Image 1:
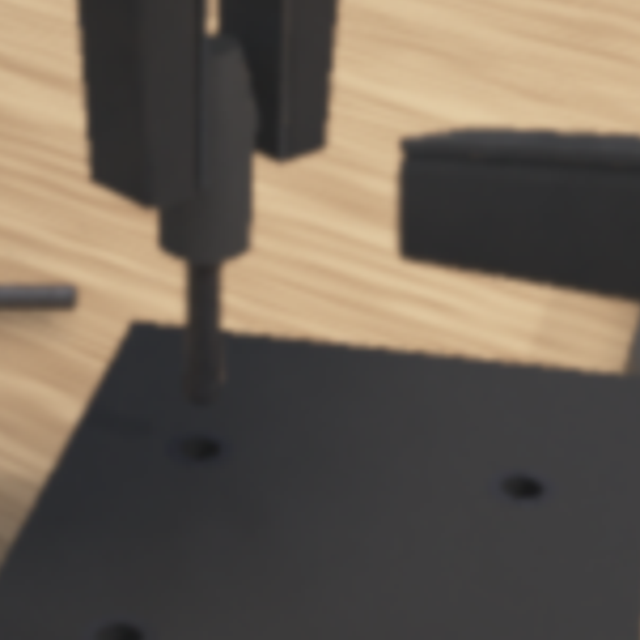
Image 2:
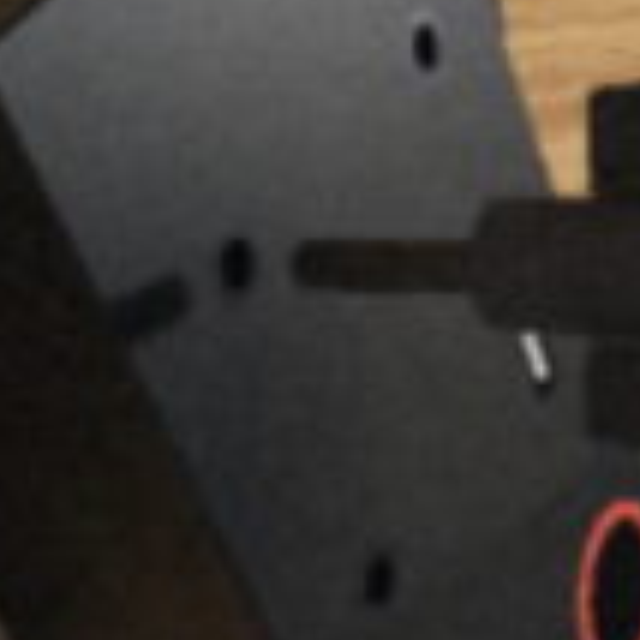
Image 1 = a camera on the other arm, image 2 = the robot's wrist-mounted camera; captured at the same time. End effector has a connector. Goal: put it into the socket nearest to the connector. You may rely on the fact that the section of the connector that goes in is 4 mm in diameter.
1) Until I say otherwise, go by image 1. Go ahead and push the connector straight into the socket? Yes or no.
Yes. It's lined up and straight, so guide it straight in.
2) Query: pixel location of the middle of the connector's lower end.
(202, 398)
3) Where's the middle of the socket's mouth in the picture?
(199, 449)
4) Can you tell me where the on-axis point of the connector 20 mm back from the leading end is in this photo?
(204, 224)
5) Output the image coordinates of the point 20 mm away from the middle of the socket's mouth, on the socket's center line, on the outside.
(201, 277)
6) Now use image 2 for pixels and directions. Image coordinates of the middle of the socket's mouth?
(236, 265)
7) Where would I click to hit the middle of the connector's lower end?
(300, 265)
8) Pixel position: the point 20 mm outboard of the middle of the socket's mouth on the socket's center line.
(451, 265)
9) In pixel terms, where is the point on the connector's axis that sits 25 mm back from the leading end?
(588, 265)
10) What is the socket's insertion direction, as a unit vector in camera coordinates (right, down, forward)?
[-0.85, -0.02, 0.52]
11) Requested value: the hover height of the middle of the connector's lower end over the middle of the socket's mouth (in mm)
6.1 mm
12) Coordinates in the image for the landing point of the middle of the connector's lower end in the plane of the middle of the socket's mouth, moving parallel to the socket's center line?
(238, 265)
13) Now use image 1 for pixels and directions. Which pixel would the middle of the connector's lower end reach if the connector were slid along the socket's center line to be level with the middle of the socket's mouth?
(201, 450)
